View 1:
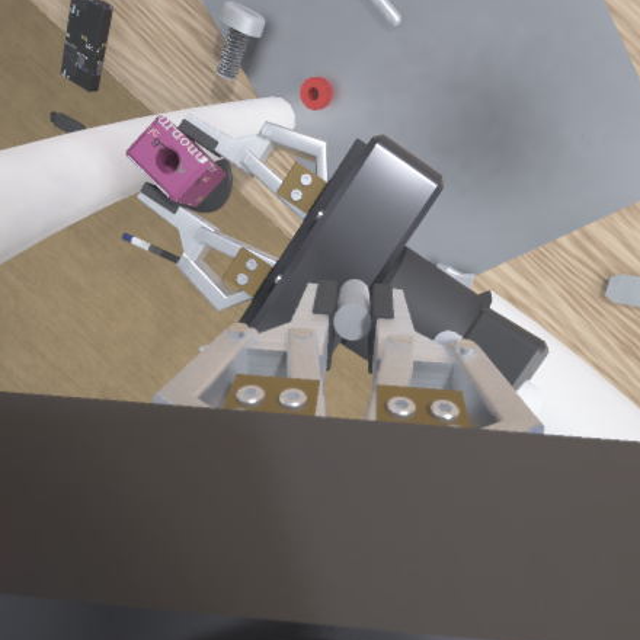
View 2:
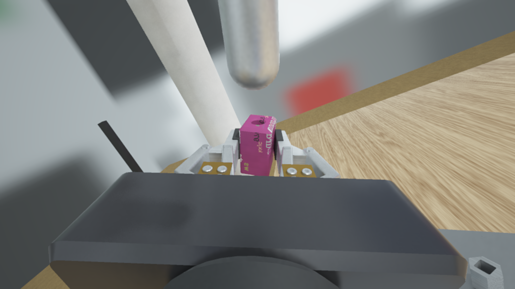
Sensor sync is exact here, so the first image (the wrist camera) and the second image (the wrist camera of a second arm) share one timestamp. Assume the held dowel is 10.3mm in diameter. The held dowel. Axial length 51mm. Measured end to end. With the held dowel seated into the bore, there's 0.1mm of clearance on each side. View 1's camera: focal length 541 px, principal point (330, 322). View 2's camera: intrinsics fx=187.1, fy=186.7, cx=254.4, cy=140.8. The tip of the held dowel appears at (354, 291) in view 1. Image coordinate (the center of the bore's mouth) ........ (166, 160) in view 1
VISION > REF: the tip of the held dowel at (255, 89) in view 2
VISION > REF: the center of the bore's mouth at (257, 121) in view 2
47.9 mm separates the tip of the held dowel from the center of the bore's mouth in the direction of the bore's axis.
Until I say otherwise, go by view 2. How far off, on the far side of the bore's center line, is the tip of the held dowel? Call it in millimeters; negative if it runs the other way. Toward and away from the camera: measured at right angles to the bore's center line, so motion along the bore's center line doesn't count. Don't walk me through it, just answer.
-95.3
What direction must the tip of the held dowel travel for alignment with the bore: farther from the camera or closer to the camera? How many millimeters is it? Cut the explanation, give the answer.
Farther, 95.3 mm
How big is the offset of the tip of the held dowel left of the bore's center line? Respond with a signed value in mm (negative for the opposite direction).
+1.0
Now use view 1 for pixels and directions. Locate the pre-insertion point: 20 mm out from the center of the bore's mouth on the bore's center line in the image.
(152, 152)
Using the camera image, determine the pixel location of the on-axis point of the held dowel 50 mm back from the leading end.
(352, 321)
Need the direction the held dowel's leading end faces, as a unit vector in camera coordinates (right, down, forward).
[0.06, -0.22, 0.97]
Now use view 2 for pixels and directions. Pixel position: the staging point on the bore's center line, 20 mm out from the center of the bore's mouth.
(258, 96)
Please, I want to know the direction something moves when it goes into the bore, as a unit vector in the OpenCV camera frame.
[-0.02, 0.87, 0.49]
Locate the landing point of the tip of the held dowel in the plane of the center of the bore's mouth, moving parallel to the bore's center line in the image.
(253, 233)
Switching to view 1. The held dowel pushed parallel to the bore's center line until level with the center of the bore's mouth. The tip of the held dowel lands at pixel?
(348, 281)
